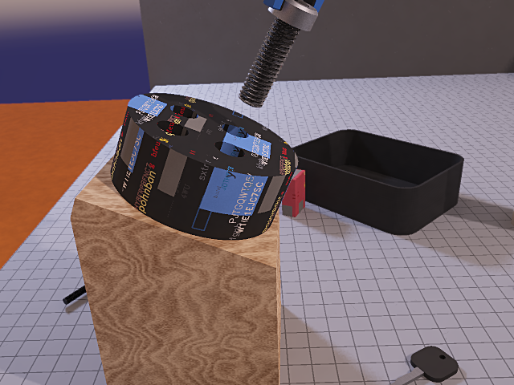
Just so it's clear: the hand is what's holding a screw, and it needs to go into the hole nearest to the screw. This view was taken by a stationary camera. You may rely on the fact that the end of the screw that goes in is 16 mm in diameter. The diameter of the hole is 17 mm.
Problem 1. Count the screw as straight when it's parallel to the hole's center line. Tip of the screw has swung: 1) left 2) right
1

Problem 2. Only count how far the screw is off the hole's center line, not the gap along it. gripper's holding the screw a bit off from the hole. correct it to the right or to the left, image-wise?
to the left

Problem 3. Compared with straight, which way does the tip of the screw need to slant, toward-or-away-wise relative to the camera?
Toward the camera
